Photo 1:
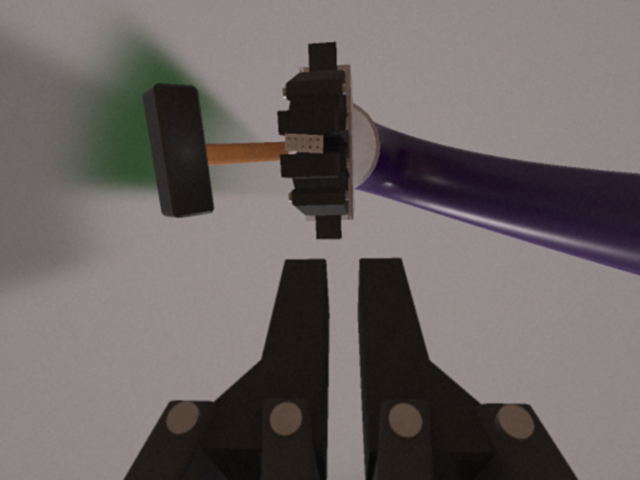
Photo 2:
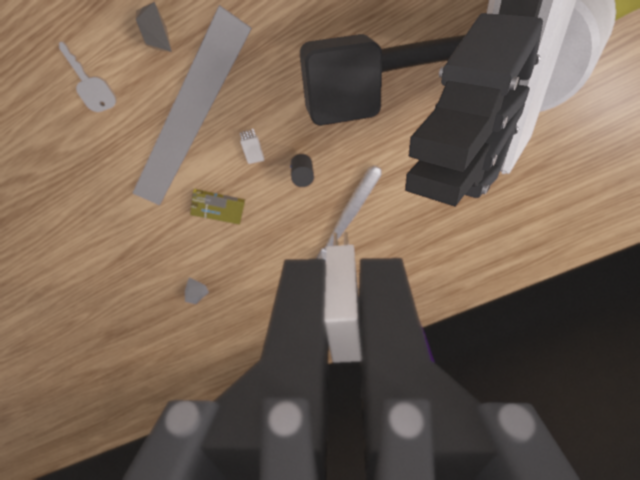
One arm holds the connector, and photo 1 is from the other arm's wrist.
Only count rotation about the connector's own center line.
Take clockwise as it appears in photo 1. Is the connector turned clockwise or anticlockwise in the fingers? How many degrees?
5° clockwise

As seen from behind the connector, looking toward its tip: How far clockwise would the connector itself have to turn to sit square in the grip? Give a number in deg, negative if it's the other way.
+5

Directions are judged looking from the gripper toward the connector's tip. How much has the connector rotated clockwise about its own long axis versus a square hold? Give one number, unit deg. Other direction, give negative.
-5
